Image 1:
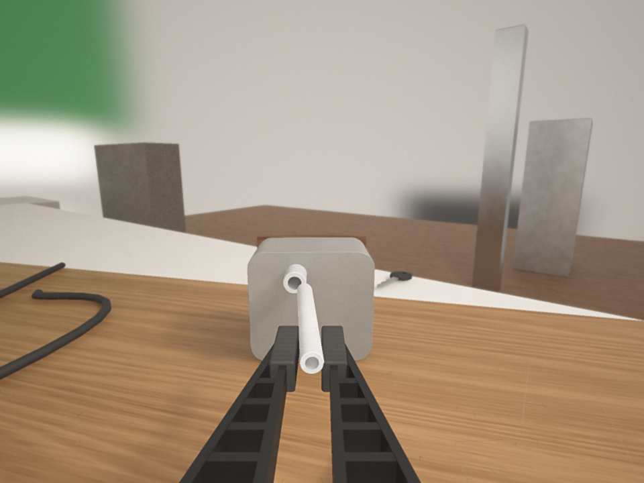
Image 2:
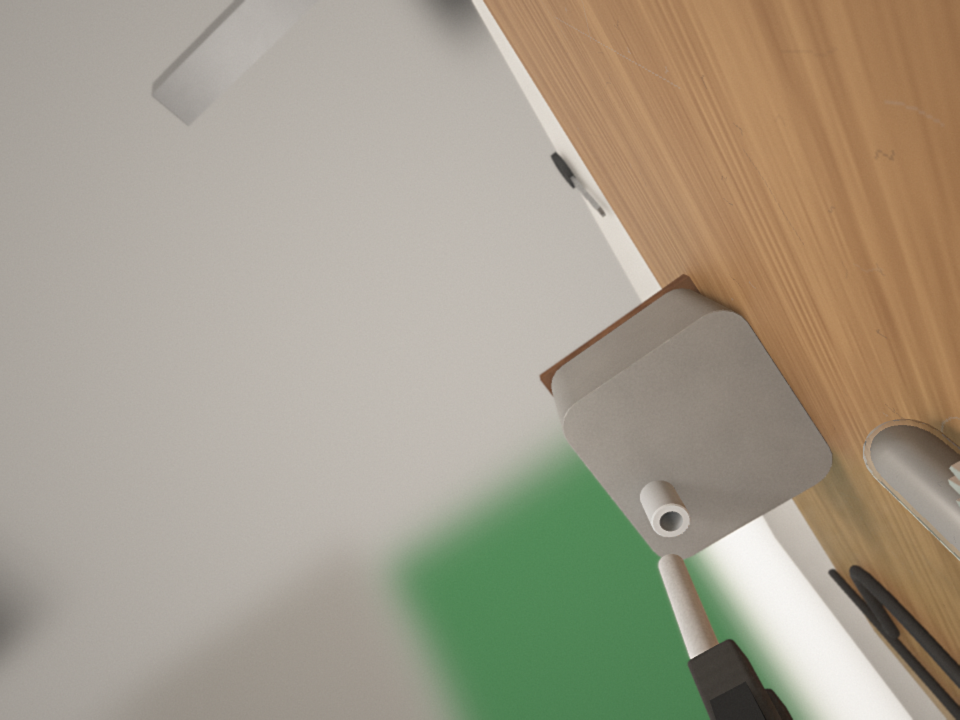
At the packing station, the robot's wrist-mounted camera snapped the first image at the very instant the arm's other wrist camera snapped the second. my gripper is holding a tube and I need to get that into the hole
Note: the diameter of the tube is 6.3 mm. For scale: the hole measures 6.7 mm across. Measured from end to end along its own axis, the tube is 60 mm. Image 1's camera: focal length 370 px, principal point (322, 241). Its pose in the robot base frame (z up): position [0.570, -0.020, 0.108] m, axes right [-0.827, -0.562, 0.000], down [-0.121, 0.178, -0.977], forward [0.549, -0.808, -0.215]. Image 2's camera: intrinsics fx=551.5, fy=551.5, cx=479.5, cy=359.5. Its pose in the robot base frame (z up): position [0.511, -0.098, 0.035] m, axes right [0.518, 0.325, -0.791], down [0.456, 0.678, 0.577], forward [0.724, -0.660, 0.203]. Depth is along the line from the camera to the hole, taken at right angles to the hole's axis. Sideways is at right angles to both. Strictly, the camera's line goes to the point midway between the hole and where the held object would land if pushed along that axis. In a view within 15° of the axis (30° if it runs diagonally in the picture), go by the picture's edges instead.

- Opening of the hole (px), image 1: (294, 283)
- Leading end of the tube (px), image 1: (304, 290)
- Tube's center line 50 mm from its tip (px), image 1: (310, 344)
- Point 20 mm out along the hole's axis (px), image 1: (292, 298)
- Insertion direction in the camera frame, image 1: [-0.02, -0.21, 0.98]
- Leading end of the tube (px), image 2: (671, 565)
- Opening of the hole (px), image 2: (671, 521)
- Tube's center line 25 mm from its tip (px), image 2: (700, 640)
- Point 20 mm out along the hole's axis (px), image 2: (694, 566)
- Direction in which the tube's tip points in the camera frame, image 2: [0.09, -0.26, 0.96]
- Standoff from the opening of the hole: 22.0 mm
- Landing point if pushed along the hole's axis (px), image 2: (648, 515)
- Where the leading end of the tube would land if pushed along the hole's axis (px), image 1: (305, 274)
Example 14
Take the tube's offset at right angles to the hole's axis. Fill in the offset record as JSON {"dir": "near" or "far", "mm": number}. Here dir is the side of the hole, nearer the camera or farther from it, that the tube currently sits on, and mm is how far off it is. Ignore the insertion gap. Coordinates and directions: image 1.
{"dir": "near", "mm": 4.8}
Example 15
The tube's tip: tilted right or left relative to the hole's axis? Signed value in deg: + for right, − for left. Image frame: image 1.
-3.2
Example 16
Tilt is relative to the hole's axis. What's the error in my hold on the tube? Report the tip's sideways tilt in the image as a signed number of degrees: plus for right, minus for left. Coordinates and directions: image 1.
-3.2°
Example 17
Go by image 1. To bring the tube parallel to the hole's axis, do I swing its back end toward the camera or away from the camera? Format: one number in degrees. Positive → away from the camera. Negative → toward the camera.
2.2
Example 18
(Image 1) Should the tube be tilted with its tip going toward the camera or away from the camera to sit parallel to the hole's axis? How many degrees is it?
Toward, 2.2 deg
